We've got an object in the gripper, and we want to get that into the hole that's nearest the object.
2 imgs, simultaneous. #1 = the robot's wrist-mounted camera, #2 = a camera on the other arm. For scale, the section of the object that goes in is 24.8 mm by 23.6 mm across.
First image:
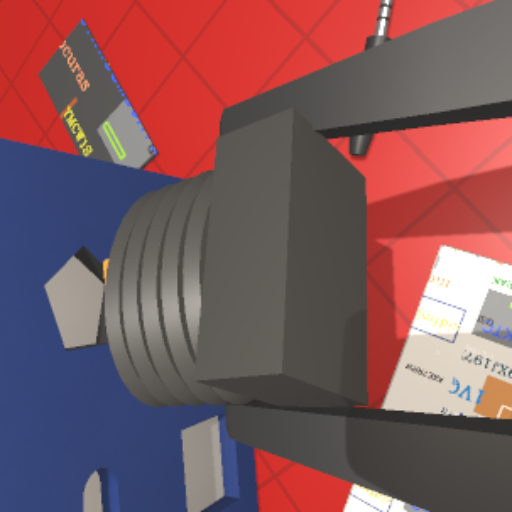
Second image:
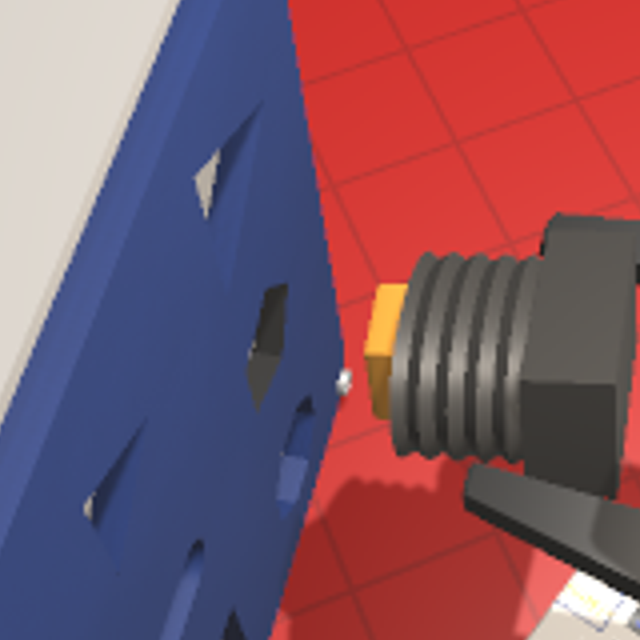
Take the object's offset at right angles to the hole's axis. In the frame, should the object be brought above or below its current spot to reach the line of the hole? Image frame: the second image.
Below
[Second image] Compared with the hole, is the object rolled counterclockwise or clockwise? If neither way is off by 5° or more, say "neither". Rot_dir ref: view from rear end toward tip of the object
Clockwise
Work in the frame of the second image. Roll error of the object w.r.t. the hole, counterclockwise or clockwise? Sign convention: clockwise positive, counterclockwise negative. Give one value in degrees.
+21
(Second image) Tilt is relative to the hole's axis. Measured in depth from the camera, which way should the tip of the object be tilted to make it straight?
Toward the camera
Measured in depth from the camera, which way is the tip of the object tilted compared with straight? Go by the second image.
Away from the camera
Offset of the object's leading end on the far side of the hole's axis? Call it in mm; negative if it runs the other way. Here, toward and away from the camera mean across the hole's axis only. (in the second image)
-5
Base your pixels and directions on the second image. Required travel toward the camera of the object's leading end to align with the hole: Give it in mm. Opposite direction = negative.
-5
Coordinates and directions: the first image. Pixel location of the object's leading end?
(142, 298)
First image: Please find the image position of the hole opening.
(87, 301)
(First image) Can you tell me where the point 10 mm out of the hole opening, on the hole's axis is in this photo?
(118, 299)
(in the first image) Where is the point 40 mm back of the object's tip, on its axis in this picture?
(304, 264)
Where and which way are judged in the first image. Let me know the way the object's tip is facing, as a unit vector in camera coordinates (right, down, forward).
[-0.75, 0.16, 0.64]
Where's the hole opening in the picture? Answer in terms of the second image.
(268, 343)
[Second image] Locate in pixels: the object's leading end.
(380, 350)
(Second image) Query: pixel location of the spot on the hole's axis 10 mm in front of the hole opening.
(319, 352)
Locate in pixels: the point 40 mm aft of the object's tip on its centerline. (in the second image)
(598, 360)
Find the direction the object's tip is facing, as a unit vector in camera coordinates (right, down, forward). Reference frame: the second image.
[-0.98, -0.04, 0.19]
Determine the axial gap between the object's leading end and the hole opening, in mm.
22 mm
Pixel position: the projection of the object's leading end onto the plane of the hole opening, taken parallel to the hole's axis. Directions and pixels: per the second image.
(263, 328)
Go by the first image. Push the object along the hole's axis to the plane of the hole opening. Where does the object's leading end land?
(69, 304)
